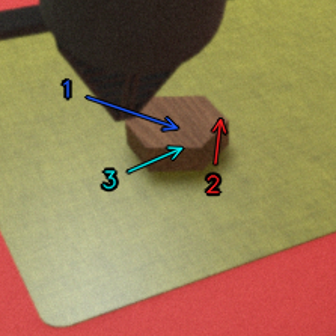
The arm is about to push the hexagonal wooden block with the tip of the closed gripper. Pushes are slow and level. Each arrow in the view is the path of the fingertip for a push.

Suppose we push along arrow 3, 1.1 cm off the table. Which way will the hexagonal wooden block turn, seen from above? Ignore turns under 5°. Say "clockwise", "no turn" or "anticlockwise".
anticlockwise
